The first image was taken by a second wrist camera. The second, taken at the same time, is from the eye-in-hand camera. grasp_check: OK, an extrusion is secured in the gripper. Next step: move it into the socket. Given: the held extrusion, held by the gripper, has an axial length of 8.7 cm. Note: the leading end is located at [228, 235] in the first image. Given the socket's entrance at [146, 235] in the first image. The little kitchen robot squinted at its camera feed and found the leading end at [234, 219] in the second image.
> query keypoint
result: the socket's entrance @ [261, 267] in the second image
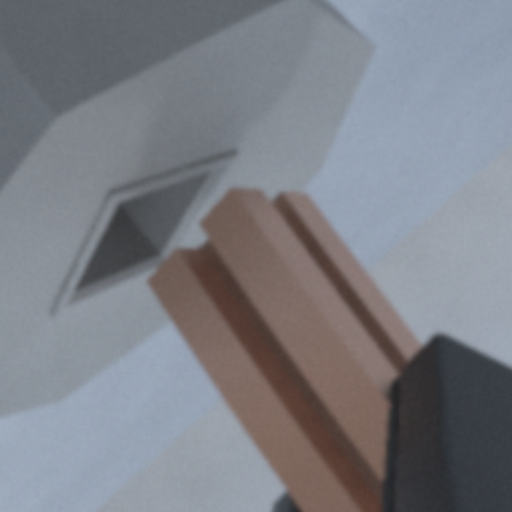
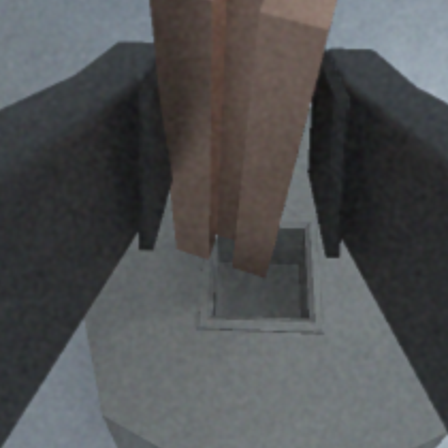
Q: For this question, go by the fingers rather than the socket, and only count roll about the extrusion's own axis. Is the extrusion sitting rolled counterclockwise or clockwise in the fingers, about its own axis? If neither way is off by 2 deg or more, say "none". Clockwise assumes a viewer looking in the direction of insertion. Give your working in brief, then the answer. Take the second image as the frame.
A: Across its leading end, its midline runs from [191, 206] to [277, 233]
Square in the fingers, that would run from [189, 217] to [278, 221]
So it's rolled about 15° clockwise
Answer: clockwise

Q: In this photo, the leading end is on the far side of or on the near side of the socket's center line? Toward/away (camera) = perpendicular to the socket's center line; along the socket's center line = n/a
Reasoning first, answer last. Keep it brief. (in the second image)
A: The second image: leading end at [234, 219], socket at [261, 267]
The first image: leading end at [228, 235], socket at [146, 235]
Let g be the gap along the axis, d the offset away from the second image's camera, and s the offset to the right in the second image
s ≈ -6.6 mm
In the second image it looks 9.2 mm out along the axis: 0.42 g + 0.9 d + 0.05 s = 9.2
In the first image it looks 8.0 mm out along the axis: 0.94 g + 0.26 d + 0.24 s = 8.0
Solving: g = 8.3 mm, d = 6.7 mm
Answer: far side

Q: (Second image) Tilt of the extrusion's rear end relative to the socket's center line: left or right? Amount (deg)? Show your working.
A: Leading end at [234, 219]
50 mm back along its center line: [245, 105]
If it were straight, that would be at [236, 69]
The difference has a component of 10.8 px right
At about 6.05 px/mm, that's 10.8 / 6.05 = 1.8 mm
Its rear end leans asin(1.8 / 50) = 2° that way, so its leading end points left
Answer: right, 2 deg

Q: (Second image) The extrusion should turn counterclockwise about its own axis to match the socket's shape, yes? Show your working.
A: Across its leading end, its midline runs from [191, 206] to [277, 233]
Matched to the socket, that would run from [189, 217] to [278, 221]
So it's rolled about 15° clockwise
Answer: yes

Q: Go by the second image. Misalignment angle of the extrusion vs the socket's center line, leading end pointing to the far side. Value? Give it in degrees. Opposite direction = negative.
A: 8

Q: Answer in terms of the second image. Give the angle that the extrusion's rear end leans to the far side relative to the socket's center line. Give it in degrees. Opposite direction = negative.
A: -8
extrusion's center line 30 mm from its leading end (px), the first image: [346, 400]
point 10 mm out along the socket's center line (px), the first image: [188, 284]
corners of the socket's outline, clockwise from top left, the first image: [121, 206], [219, 171], [166, 259], [73, 300]
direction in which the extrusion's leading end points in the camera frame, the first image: [-0.61, -0.75, 0.25]
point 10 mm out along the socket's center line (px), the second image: [263, 245]
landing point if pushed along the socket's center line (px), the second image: [233, 238]
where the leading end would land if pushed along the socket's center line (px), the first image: [192, 195]

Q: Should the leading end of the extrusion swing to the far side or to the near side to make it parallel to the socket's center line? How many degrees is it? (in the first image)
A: near side, 5 deg
